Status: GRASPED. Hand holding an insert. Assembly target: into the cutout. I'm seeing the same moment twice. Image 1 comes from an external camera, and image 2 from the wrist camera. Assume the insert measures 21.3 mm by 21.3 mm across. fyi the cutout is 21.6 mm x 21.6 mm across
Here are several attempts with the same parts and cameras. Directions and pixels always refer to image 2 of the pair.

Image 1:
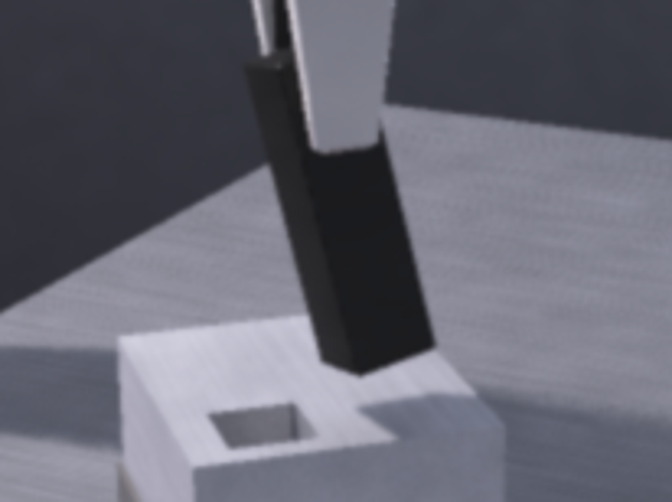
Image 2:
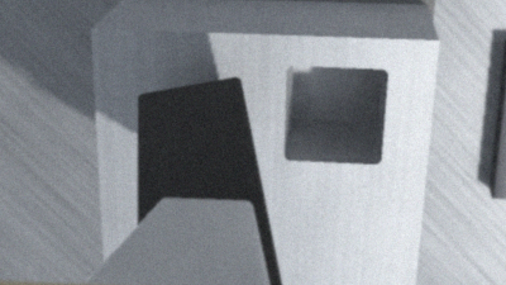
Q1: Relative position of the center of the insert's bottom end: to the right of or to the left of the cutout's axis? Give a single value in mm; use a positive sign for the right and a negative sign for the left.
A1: -27
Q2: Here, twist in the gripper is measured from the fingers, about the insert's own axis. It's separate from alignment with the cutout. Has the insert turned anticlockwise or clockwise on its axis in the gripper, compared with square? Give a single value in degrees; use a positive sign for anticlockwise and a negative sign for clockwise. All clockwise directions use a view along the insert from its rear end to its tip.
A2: 11
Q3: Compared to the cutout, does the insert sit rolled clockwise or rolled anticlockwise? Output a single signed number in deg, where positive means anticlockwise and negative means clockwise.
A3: 9
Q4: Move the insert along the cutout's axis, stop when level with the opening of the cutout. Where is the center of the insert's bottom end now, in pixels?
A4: (206, 109)

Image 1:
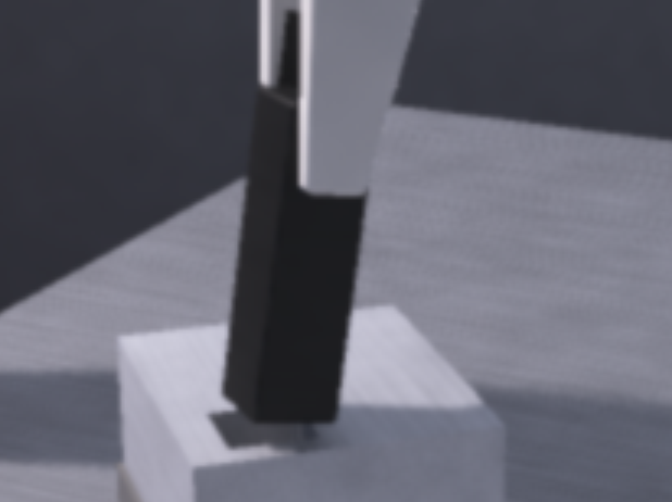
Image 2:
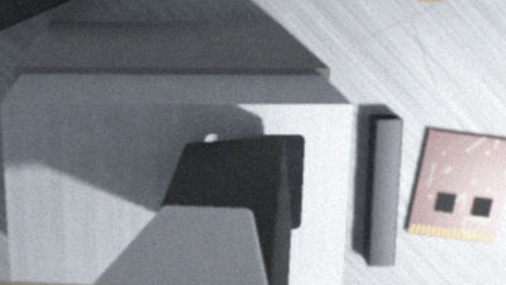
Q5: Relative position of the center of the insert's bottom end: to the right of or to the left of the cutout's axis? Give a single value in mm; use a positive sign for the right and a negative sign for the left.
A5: -3
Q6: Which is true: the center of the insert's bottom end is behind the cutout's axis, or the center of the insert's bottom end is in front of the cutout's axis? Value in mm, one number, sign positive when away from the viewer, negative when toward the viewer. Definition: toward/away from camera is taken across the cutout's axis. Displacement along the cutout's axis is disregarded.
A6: -2
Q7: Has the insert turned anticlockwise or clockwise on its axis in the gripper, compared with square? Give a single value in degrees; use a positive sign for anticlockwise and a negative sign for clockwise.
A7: 6
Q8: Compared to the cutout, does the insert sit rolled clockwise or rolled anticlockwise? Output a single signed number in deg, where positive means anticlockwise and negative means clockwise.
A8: 7
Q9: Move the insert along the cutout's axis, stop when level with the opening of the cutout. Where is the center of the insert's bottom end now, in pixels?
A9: (237, 181)

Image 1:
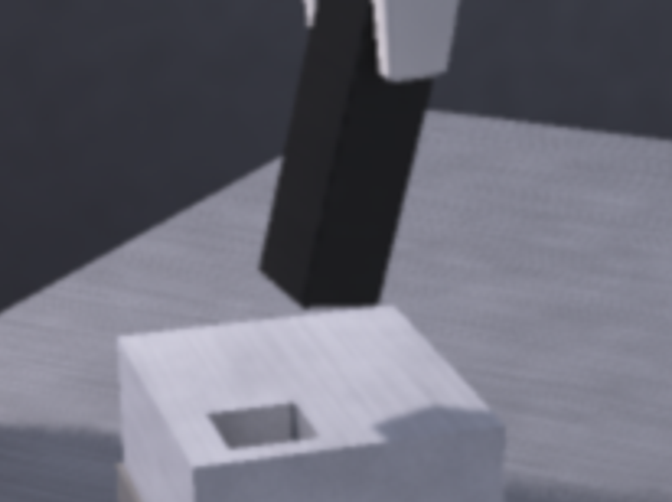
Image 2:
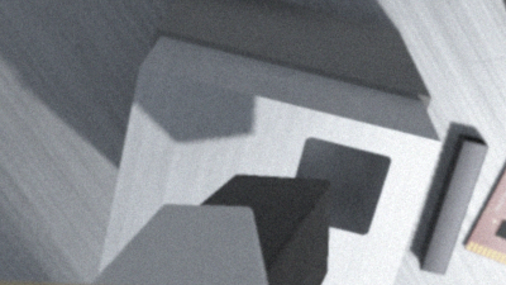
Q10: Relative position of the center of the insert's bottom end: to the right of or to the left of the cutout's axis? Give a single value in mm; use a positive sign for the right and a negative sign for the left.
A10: -13
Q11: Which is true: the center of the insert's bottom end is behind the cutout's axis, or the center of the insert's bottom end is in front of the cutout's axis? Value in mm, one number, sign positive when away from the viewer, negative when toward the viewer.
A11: -4
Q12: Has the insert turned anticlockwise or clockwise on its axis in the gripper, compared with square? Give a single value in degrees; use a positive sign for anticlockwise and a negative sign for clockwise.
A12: 2
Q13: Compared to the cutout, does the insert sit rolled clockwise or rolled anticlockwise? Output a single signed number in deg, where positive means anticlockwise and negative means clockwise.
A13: 14
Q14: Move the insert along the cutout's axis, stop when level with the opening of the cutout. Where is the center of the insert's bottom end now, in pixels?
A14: (283, 174)

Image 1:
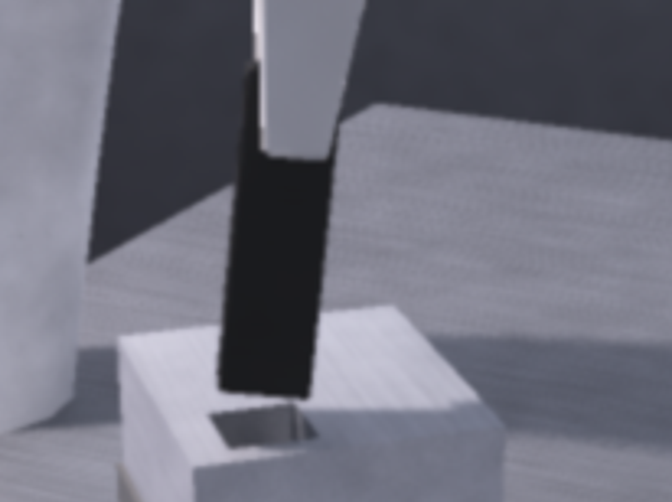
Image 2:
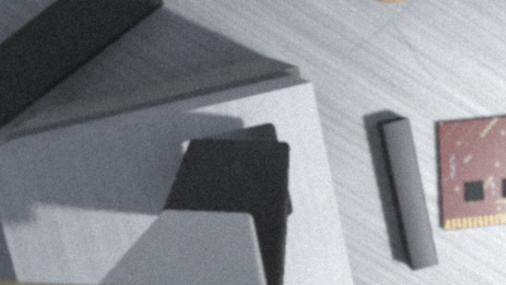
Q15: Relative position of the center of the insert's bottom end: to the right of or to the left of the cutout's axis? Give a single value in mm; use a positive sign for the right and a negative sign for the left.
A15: 0
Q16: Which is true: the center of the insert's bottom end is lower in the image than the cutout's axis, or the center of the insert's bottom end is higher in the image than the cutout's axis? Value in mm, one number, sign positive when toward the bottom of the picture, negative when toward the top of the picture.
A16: 0
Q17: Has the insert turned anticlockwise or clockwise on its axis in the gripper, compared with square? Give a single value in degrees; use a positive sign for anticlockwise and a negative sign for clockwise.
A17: 0
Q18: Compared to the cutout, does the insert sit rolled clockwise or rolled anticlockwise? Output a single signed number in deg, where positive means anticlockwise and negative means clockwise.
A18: -13
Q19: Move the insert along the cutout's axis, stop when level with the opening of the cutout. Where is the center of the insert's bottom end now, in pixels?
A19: (236, 179)
